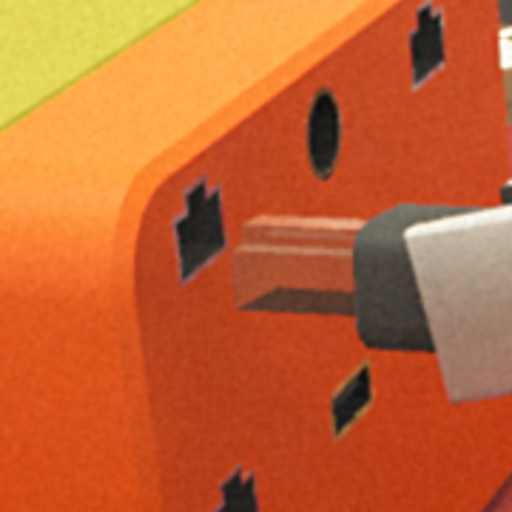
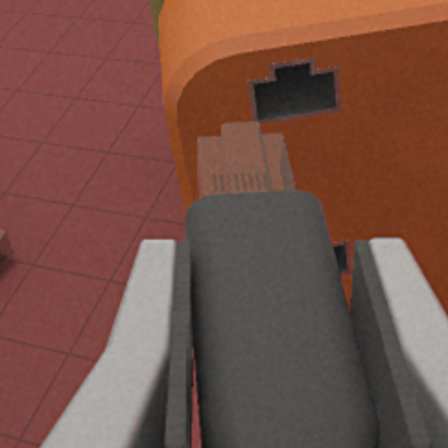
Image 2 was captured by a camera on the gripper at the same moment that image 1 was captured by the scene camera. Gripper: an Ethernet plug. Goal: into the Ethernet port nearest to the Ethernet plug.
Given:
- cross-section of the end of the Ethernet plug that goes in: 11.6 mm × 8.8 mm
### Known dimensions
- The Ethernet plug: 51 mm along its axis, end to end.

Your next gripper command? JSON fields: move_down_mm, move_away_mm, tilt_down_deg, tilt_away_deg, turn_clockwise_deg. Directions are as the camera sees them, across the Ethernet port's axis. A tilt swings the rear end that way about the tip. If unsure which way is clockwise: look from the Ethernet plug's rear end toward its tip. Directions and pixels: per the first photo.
{"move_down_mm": -3.5, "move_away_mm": 8.8, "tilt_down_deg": 0, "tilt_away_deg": 0, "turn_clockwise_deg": -8}
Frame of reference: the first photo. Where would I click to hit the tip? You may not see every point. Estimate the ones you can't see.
(252, 268)
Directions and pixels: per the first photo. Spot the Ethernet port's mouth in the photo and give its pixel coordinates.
(200, 234)
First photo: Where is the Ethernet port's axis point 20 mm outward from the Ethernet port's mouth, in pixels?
(365, 242)
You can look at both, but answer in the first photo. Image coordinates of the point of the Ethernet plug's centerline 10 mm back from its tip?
(337, 273)
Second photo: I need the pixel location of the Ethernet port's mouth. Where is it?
(295, 96)
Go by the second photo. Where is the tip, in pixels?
(239, 152)
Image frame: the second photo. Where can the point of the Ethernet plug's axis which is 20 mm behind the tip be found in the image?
(257, 261)
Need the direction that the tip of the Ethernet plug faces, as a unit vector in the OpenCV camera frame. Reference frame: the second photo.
[-0.08, -0.57, 0.81]
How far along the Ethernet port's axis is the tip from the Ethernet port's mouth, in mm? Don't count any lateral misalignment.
10.5 mm
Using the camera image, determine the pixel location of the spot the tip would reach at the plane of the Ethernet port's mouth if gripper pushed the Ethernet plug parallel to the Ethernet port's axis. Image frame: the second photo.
(231, 106)
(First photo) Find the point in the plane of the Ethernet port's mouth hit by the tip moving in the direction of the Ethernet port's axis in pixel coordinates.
(165, 264)
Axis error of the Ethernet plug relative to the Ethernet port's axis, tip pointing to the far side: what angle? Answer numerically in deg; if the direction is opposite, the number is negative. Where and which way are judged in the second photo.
0
